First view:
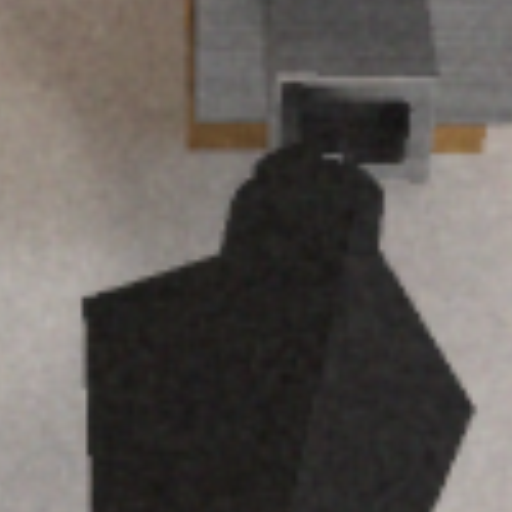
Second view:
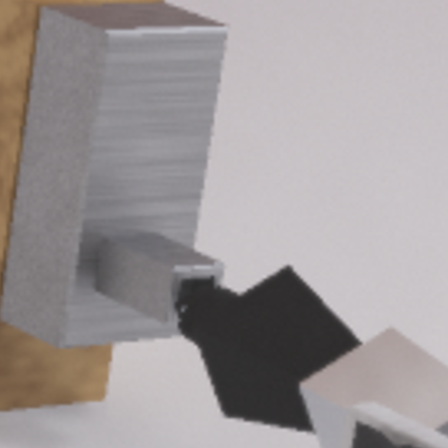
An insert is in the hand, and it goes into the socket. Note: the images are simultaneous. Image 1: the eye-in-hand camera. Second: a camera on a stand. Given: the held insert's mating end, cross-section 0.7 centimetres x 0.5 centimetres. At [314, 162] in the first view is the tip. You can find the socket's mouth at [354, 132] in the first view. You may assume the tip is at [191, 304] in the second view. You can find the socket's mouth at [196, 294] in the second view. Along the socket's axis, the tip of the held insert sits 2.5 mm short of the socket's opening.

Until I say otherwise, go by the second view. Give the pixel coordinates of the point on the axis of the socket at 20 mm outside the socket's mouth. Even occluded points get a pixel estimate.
[273, 330]
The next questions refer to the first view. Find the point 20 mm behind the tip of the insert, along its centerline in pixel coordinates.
[281, 349]
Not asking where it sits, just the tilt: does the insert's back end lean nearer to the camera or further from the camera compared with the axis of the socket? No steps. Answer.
Nearer
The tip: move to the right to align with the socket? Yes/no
Yes
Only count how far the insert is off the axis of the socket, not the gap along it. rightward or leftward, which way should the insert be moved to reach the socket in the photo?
rightward
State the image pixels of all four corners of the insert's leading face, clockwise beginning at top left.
[265, 153], [336, 129], [362, 171], [291, 194]
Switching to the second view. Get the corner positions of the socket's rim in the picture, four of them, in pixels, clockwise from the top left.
[180, 278], [216, 275], [211, 309], [175, 313]
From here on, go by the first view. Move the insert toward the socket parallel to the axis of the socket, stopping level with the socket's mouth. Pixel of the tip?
[312, 140]
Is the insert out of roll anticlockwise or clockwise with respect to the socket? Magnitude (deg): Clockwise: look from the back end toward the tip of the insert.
Anticlockwise, 30 degrees
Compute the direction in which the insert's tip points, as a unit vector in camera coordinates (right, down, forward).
[0.16, -0.73, 0.67]
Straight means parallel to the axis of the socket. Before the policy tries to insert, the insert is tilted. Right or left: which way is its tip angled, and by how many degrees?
Right, 9 degrees
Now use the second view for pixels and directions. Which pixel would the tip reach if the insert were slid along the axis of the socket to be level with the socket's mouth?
[181, 300]
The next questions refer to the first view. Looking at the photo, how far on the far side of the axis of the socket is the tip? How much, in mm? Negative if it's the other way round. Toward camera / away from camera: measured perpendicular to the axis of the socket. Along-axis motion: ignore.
0.4
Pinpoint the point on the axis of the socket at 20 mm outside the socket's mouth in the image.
[372, 321]
